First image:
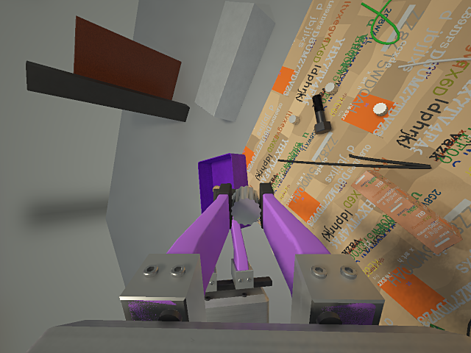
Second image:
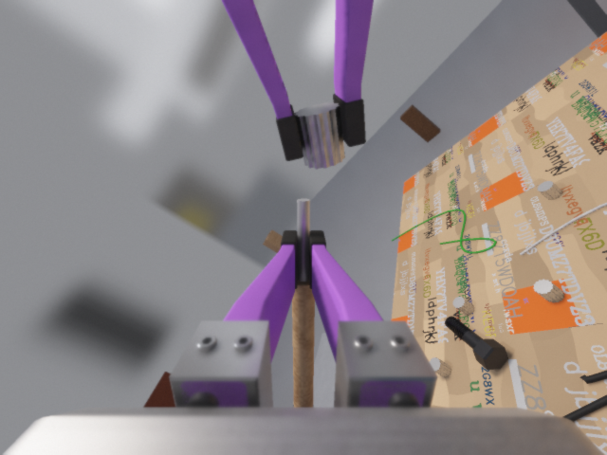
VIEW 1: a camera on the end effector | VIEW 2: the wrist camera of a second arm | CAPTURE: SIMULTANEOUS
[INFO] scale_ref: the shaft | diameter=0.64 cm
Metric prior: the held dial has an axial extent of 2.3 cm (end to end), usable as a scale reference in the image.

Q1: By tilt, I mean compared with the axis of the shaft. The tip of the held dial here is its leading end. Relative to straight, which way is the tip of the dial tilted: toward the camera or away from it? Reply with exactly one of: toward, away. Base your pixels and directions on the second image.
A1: away
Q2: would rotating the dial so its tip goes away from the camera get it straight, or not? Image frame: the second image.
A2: no
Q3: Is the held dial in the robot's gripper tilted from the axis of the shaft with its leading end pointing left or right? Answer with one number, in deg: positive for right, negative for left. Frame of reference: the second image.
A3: 11
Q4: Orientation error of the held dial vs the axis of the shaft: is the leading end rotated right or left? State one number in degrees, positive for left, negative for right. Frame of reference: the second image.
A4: -11
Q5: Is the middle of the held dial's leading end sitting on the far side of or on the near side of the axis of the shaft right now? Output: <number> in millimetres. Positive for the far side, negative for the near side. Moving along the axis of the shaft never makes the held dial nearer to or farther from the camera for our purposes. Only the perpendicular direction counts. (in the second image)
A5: 1.8
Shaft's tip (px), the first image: (229, 197)
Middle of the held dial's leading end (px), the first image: (245, 197)
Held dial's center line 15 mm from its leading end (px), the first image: (245, 206)
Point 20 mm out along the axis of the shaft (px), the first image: (232, 199)
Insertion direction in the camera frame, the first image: [-0.17, 0.02, 0.99]
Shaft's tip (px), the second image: (303, 199)
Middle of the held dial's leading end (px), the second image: (324, 159)
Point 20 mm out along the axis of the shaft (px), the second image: (303, 158)
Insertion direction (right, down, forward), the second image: [0.00, 0.95, 0.31]
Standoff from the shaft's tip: 19.4 mm
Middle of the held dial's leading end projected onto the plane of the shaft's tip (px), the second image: (323, 199)
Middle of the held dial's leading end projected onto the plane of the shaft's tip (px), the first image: (240, 195)
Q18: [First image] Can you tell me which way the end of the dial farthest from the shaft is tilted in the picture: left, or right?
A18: Left
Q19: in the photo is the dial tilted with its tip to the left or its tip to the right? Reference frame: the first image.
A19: right
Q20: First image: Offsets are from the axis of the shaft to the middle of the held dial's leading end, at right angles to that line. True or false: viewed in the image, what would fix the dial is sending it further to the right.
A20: False
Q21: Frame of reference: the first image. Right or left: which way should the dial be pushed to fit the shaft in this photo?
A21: It should be pushed to the left.
